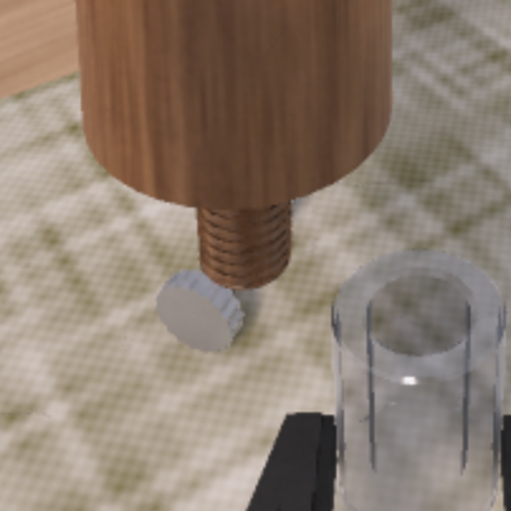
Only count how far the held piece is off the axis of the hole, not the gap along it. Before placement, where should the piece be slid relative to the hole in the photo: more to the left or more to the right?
It should be slid more to the right.
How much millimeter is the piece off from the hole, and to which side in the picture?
18 mm to the left
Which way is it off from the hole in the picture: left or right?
Left
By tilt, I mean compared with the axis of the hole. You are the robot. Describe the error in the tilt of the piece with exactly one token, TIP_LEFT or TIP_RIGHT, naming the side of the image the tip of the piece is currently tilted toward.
TIP_LEFT
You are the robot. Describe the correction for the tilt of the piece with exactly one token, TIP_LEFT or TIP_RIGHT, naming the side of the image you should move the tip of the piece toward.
TIP_RIGHT
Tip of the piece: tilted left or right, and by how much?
Left by 2.7°
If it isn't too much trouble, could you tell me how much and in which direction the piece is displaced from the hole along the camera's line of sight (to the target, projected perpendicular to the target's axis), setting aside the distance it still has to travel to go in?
9 mm away from the camera
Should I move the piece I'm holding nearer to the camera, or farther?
I should move it nearer.
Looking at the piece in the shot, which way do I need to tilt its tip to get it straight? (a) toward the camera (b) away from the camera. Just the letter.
a
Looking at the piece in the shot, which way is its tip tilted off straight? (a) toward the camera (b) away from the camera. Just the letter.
b
